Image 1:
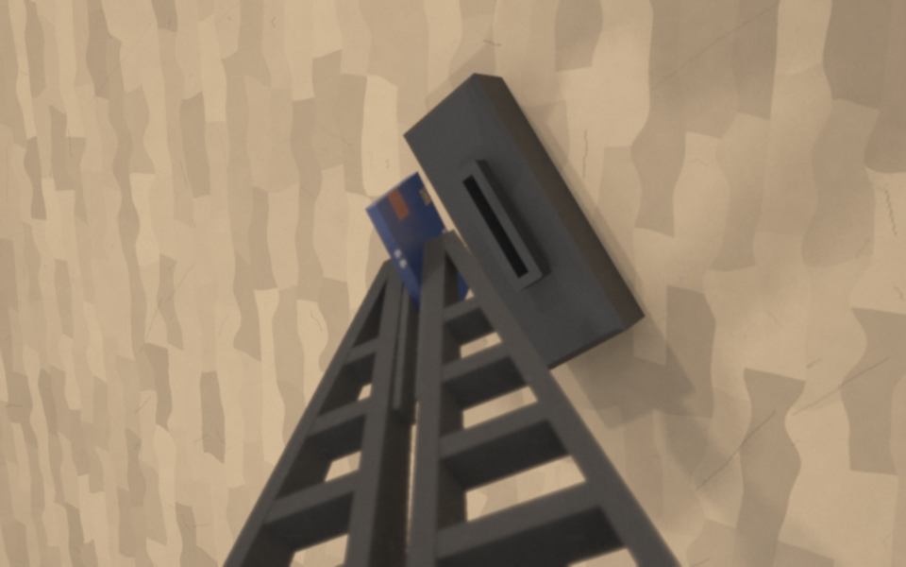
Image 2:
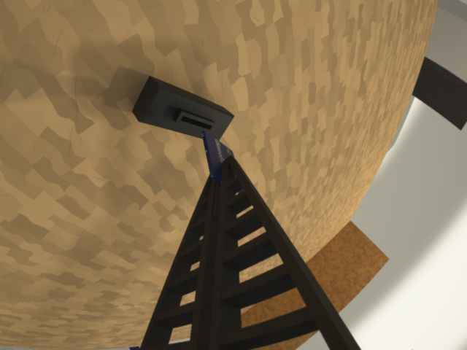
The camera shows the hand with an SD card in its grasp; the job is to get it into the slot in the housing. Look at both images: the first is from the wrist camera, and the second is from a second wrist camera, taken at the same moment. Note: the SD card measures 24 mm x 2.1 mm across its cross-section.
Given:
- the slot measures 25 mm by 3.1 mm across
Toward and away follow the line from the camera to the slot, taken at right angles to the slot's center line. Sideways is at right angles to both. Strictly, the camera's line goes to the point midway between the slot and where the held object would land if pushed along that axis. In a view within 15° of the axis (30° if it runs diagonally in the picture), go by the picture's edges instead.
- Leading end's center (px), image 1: (441, 228)
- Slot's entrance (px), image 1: (495, 226)
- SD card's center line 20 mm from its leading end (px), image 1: (421, 255)
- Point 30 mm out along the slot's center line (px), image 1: (419, 243)
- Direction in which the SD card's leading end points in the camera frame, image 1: [0.15, -0.30, 0.94]
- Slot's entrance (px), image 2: (197, 123)
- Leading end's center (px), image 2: (217, 141)
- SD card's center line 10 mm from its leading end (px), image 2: (220, 153)
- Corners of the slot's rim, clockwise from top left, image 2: (182, 115), (212, 126), (210, 130), (180, 120)
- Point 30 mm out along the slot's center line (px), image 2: (224, 150)
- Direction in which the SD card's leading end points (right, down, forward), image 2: [-0.22, -0.74, 0.64]
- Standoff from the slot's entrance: 20.5 mm
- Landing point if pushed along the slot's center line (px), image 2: (199, 124)
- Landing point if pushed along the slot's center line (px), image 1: (490, 218)

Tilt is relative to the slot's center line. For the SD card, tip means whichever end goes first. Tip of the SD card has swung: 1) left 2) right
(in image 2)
2

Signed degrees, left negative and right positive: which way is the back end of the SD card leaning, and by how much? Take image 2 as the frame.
-20°

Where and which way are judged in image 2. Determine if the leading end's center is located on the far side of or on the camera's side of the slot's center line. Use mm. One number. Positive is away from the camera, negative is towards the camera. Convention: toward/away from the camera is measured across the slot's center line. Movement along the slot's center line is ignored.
1.8

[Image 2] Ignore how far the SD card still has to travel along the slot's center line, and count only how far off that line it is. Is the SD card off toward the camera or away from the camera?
away from the camera

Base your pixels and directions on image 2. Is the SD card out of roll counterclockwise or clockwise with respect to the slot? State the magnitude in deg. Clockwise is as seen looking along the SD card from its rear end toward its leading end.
10° clockwise

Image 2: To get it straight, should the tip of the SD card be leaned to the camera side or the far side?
Lean it 12° to the camera side.

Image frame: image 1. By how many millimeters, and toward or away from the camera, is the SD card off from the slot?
0.7 mm away from the camera.

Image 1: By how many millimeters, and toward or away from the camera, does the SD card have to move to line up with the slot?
0.7 mm toward the camera.
